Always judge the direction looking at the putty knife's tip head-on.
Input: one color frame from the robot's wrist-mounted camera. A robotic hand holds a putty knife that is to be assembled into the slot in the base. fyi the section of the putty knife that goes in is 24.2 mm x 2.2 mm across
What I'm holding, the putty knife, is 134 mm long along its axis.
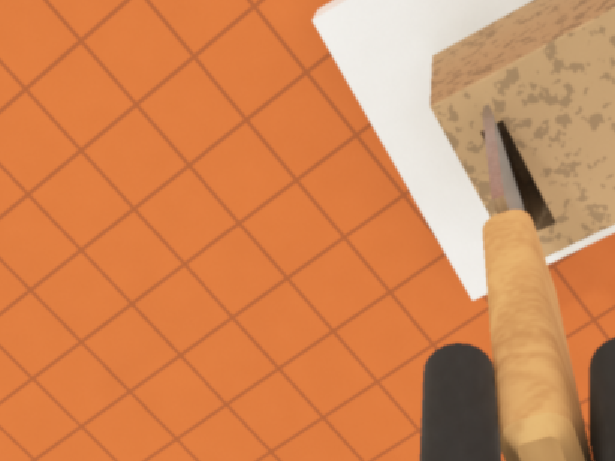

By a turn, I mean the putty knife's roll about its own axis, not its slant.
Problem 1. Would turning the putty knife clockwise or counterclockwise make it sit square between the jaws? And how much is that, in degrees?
Counterclockwise, 16°

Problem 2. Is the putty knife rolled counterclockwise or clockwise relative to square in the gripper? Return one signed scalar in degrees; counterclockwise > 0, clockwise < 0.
-16
